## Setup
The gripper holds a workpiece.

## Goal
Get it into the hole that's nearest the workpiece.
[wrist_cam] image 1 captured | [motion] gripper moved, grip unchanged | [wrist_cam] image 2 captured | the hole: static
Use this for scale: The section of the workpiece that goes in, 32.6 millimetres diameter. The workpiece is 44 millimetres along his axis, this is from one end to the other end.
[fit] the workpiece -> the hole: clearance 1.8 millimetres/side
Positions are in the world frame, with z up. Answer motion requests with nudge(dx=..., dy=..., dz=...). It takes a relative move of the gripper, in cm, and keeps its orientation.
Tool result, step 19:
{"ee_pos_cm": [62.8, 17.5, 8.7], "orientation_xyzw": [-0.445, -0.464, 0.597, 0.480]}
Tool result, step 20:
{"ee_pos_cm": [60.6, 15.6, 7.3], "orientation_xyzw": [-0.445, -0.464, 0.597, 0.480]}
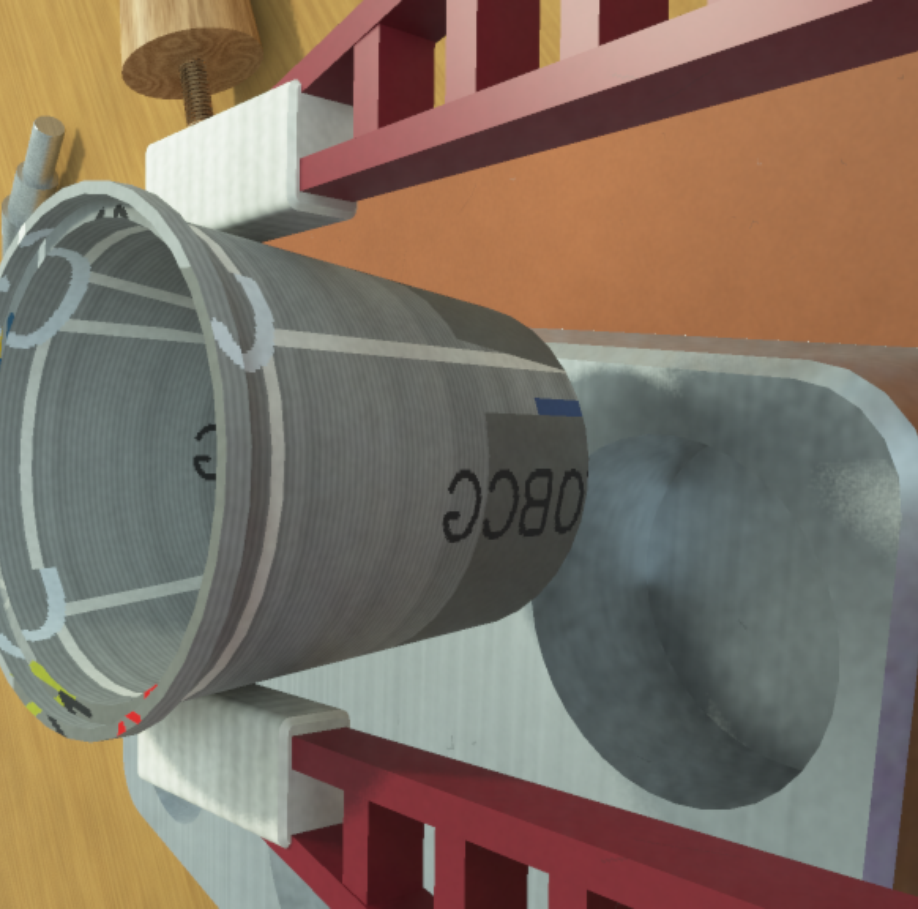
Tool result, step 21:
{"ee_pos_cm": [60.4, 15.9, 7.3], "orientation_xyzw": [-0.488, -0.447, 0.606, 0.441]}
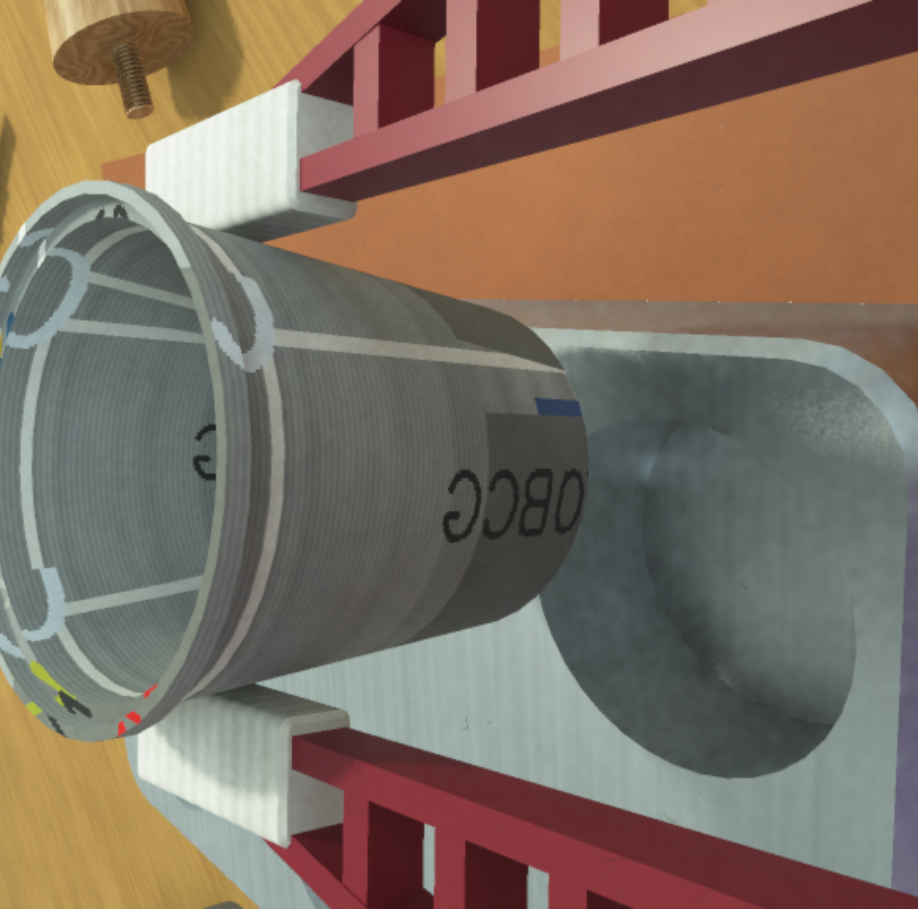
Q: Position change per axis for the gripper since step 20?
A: [-0.2, 0.3, 0.0]
